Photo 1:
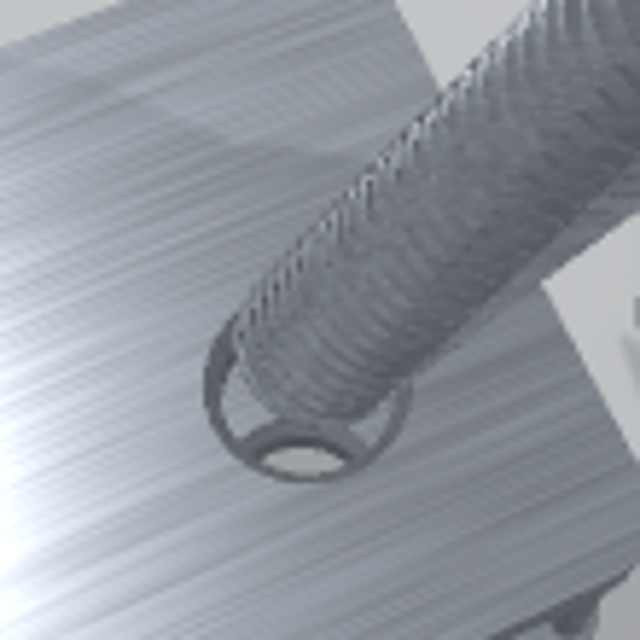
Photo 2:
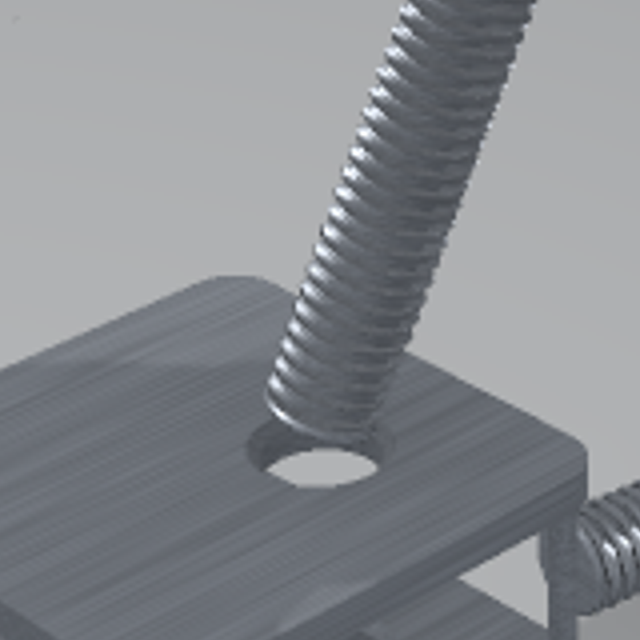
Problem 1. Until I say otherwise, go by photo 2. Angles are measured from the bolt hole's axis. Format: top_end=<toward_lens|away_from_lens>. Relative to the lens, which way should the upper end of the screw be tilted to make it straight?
top_end=toward_lens
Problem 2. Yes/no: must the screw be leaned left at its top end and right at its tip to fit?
yes
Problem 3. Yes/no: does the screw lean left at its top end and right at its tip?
no
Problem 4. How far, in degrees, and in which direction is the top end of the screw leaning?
20° to the right
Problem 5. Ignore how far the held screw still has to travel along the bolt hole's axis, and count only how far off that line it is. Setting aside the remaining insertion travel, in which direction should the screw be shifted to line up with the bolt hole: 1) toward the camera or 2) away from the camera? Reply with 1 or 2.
1
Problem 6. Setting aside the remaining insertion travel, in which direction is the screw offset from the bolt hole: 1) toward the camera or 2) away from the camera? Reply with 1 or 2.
2
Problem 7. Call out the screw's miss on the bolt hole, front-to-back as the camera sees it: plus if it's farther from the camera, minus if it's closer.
+2.1 mm
